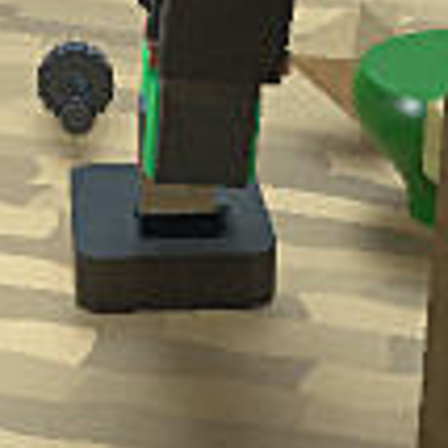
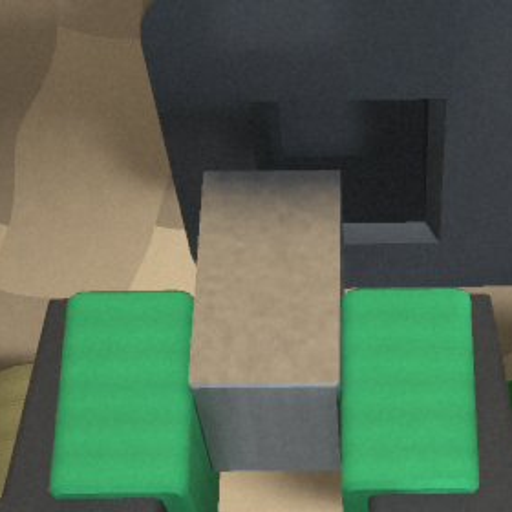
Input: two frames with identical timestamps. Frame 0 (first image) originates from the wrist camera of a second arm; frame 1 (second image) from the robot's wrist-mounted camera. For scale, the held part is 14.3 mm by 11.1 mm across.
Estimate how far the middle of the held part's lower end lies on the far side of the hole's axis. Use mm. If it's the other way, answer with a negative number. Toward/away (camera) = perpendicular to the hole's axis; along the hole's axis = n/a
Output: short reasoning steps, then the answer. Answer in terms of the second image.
The second image: leading end at [278, 222], hole at [350, 177]
The first image: leading end at [176, 202], hole at [184, 221]
Let g be the gap along the axis, d the offset away from the second image's camera, and s the offset to the right in the second image
s ≈ -6.3 mm
In the second image it looks 3.9 mm out along the axis: 0.77 g + 0.64 d + 0.02 s = 3.9
In the first image it looks -1.6 mm across the axis (right is positive): 1.0 d - 0.01 s = -1.6
Solving: g = 6.6 mm, d = -1.7 mm
Answer: -1.7
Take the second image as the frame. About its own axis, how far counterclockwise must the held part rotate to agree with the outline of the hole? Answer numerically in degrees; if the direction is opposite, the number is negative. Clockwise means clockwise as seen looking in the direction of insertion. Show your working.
Across its leading end, its midline runs from [213, 223] to [342, 222]
Matched to the hole, that would run from [214, 223] to [342, 221]
So it's rolled about 0°
Answer: 0
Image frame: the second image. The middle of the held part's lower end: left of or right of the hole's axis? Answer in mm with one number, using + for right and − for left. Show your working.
Leading end at [278, 222], hole at [350, 177]
Gap along the axis ≈ 6.7 mm
Pushed straight in, it lands at [280, 162]
Its miss has a component of 70.4 px left
Scale that way ≈ 11.16 px/mm
Offset = 70.4 / 11.16 = 6.3 mm
Answer: -6.3
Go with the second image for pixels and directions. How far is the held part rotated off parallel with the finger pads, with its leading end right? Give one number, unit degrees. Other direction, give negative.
0
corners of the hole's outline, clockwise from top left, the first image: [140, 209], [223, 206], [230, 234], [144, 236]
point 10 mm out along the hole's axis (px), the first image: [184, 174]
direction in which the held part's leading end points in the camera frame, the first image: [-0.02, 0.86, 0.50]
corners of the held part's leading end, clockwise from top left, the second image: [203, 168], [340, 167], [345, 270], [223, 271]
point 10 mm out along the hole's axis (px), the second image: [350, 267]
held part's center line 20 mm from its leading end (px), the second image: [271, 425]
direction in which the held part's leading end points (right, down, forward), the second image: [-0.01, -0.88, 0.48]
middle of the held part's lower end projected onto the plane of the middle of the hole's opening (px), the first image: [176, 234]
